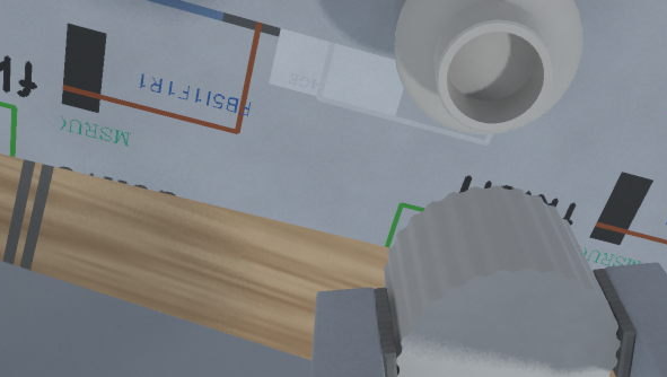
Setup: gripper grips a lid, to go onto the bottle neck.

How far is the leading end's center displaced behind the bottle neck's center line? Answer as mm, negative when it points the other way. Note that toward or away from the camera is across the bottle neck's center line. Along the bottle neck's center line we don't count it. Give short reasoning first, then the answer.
Leading end at (481, 272), bottle neck at (495, 79)
Gap along the axis ≈ 68.4 mm
Pushed straight on, it lands at (458, 106)
Its miss has a component of 19.5 px away from the viewer
Scale that way ≈ 3.95 px/mm
Offset = 19.5 / 3.95 = 4.9 mm
Answer: 4.9
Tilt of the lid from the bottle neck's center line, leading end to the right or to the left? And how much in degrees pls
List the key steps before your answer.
Leading end at (481, 272)
20 mm back along its center line: (503, 345)
If it were straight, that would be at (491, 346)
The difference has a component of 12.1 px to the right
At about 6.52 px/mm, that's 12.1 / 6.52 = 1.9 mm
Its rear end leans asin(1.9 / 20) = 5° that way, so its leading end points to the left
Answer: Left, 5 degrees
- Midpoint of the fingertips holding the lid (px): (489, 300)
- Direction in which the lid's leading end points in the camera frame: [-0.09, -0.56, 0.82]
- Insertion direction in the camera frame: [0.00, -0.57, 0.82]
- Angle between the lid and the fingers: 0 degrees
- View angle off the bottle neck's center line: 23 degrees
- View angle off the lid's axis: 36 degrees
